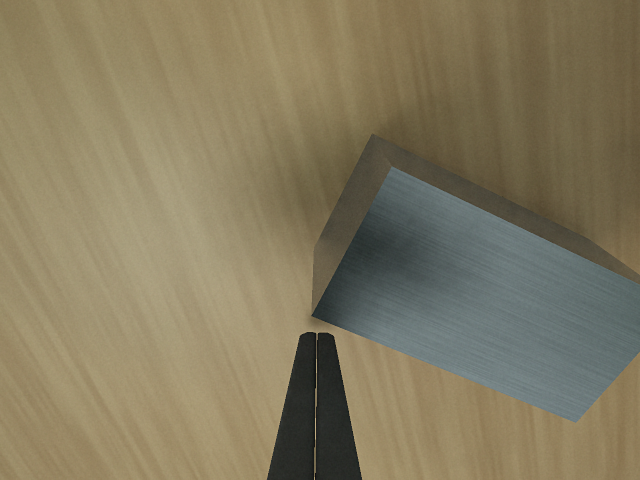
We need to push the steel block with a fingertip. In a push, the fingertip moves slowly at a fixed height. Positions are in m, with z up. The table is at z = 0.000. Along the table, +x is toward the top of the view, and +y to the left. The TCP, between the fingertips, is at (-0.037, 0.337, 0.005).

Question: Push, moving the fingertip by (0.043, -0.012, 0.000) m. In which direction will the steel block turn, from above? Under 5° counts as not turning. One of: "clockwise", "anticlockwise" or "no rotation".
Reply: clockwise

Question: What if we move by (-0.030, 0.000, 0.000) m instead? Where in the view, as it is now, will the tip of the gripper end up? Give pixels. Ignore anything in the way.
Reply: (317, 416)
